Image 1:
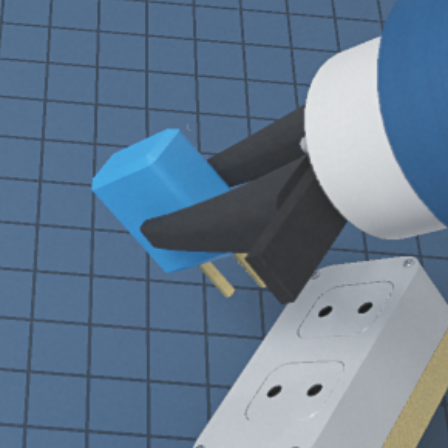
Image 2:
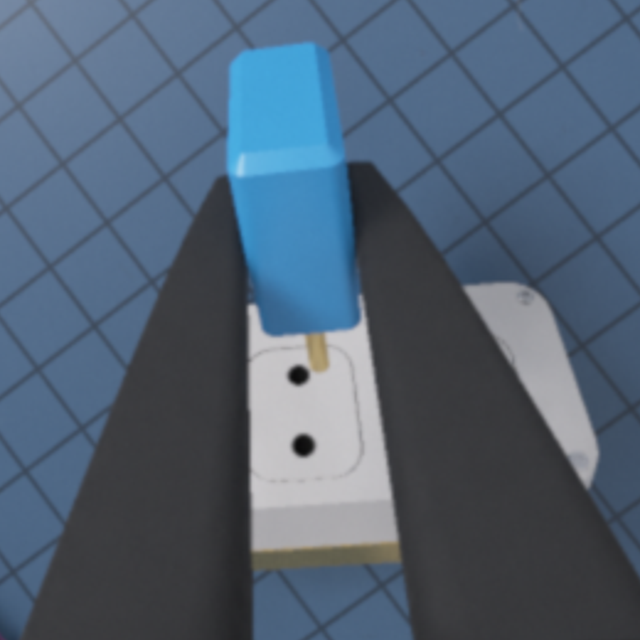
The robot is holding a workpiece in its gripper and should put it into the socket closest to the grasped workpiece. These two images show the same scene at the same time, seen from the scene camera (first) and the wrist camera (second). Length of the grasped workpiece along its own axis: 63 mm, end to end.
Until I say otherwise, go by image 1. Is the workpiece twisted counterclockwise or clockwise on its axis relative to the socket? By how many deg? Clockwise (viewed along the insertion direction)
0°
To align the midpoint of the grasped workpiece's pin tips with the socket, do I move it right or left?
left
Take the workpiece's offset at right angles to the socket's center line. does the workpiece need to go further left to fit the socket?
yes
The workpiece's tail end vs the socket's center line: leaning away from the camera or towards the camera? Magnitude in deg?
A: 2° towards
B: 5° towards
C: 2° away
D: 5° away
D
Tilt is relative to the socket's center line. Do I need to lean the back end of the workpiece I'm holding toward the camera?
Yes.
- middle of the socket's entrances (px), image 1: [294, 390]
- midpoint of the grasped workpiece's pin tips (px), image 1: [248, 289]
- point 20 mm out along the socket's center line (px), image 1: [263, 349]
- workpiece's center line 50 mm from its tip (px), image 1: [154, 183]
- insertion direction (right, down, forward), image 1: [0.58, 0.77, 0.26]
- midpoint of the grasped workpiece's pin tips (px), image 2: [316, 329]
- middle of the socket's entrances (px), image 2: [301, 409]
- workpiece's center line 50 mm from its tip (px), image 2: [289, 151]
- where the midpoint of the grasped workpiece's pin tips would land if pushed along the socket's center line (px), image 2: [329, 421]
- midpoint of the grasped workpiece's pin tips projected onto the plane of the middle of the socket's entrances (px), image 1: [311, 376]
